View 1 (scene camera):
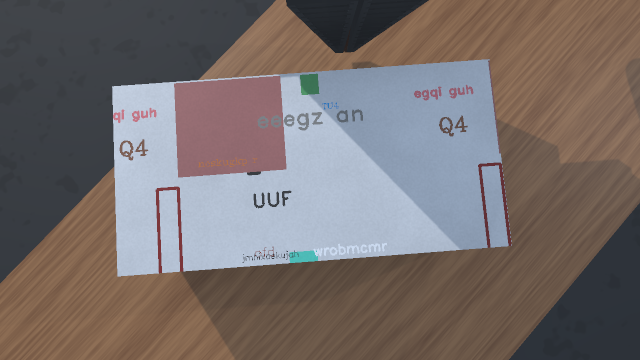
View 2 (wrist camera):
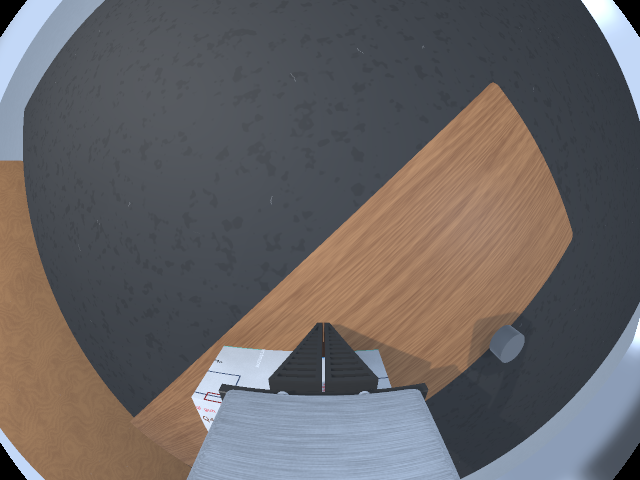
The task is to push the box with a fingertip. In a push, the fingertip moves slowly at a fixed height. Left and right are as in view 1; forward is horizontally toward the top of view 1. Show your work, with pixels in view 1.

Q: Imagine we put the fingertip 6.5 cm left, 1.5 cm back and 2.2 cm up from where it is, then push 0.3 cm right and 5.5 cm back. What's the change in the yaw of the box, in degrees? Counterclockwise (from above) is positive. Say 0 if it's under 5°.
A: Center of mass: (310, 176)
Path: (194, 56) to (197, 185)
Looking along the push, its line passes 4.7 cm right of the center of mass.
Pushing on the right turns it counterclockwise.
Answer: 27
